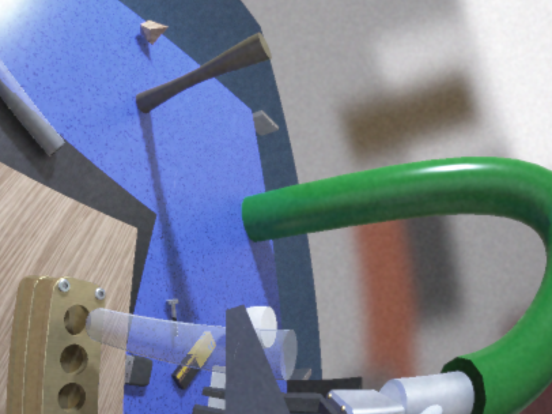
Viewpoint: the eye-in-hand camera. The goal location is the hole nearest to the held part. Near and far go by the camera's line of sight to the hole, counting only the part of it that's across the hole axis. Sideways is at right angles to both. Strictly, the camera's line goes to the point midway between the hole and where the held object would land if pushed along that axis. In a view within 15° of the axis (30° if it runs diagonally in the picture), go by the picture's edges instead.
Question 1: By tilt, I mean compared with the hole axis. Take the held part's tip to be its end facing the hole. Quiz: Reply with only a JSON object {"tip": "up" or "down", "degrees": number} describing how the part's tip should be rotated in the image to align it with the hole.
{"tip": "down", "degrees": 3.8}

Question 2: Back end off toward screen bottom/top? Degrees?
Toward screen bottom, 3.8°
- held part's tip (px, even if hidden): [98, 324]
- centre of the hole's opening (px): [78, 320]
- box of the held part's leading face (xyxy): [85, 309, 110, 339]
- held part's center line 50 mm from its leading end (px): [184, 344]
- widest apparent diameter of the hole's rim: 32 px
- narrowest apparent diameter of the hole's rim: 27 px
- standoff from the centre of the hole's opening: 1.76 cm
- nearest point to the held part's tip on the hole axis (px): [98, 324]
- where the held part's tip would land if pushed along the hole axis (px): [78, 320]
